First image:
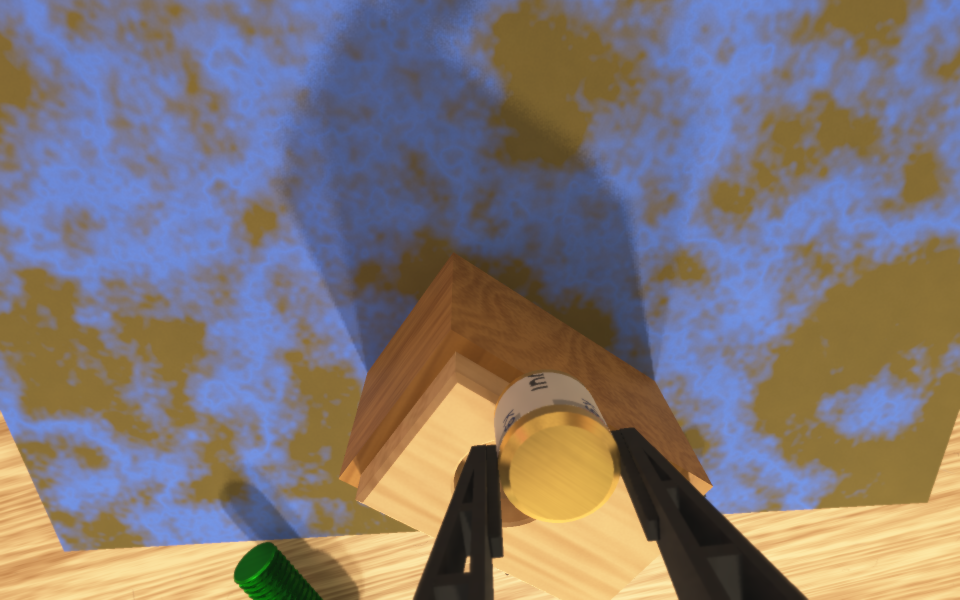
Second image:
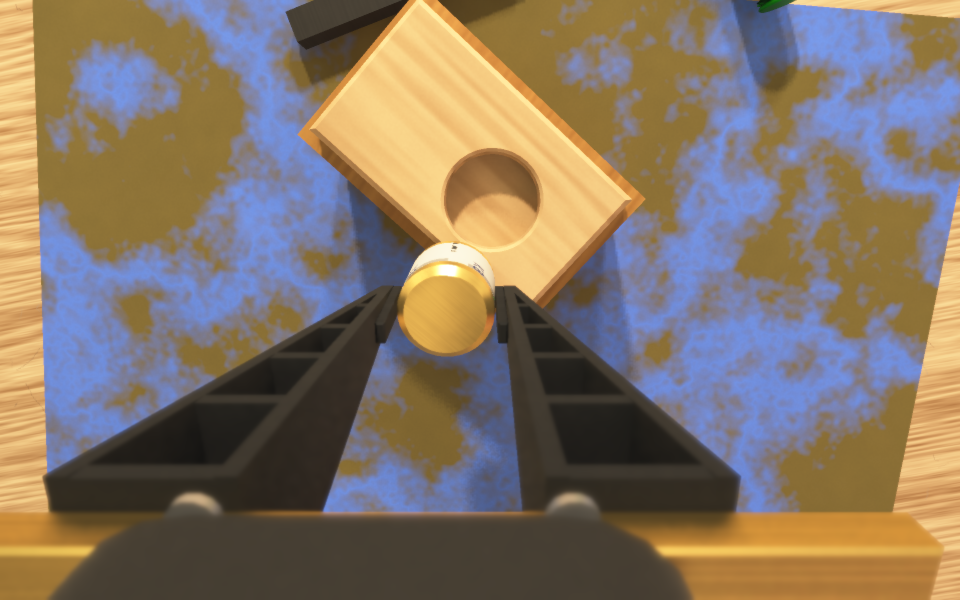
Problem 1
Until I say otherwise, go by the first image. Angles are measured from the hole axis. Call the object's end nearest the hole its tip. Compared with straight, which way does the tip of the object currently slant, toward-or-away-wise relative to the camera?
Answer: Away from the camera

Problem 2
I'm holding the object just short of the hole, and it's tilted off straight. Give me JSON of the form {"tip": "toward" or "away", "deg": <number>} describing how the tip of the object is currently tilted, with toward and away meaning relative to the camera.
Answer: {"tip": "away", "deg": 11}

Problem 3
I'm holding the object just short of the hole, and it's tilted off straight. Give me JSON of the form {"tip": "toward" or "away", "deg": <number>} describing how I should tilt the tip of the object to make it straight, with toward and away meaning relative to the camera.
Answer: {"tip": "toward", "deg": 11}

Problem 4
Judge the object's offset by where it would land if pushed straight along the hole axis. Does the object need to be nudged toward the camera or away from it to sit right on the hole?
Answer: Away from it

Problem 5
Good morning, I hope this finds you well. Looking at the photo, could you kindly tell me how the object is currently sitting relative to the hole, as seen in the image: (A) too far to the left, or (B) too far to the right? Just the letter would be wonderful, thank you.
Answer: B

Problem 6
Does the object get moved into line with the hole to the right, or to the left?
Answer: left
